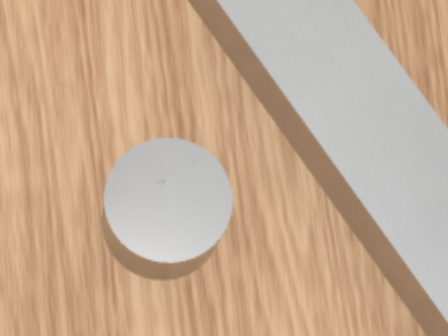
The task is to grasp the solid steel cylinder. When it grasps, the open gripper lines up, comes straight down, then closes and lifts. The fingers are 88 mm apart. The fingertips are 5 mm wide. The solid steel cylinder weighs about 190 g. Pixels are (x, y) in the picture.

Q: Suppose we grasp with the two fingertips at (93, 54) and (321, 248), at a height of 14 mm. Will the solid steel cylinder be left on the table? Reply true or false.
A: true
